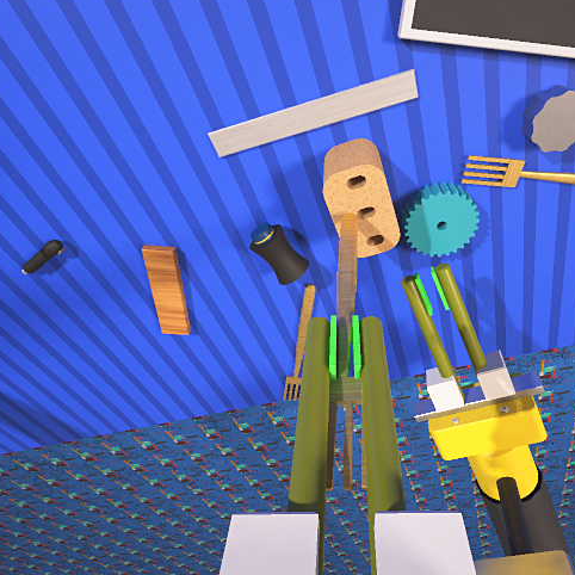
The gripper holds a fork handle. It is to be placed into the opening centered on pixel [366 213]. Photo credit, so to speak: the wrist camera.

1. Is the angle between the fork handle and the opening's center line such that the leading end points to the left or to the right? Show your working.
Leading end at (349, 215)
50 mm back along its center line: (347, 266)
If it were straight, that would be at (353, 264)
The difference has a component of 6.1 px to the left
At about 2.06 px/mm, that's 6.1 / 2.06 = 3.0 mm
Its tail end leans asin(3.0 / 50) = 3° that way, so its leading end points to the right
So: right
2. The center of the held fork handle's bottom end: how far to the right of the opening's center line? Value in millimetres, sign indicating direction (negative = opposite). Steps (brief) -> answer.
Leading end at (349, 215), opening at (366, 213)
Gap along the axis ≈ 3.5 mm
Pushed straight in, it lands at (349, 212)
Its miss has a component of 16.6 px to the left
Scale that way ≈ 1.7 px/mm
Offset = 16.6 / 1.7 = 9.8 mm
So: -9.8
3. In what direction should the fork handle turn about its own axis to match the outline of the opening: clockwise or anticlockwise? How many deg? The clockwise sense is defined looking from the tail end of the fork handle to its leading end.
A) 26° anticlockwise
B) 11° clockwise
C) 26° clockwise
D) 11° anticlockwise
D
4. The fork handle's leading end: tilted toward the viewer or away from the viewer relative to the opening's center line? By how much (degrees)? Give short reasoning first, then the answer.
Leading end at (349, 215)
50 mm back along its center line: (347, 266)
If it were straight, that would be at (353, 264)
The difference has a component of 1.4 px away from the viewer
At about 1.7 px/mm, that's 1.4 / 1.7 = 0.8 mm
Its tail end leans asin(0.8 / 50) = 1° that way, so its leading end points toward the viewer
So: 1° toward
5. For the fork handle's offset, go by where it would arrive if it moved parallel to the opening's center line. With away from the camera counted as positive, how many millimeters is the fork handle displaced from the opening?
-1.6 mm
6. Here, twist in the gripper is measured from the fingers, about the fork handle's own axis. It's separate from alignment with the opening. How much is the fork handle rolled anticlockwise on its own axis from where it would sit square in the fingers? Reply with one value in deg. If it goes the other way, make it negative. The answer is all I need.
7
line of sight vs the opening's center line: 28°
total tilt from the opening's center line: 4°
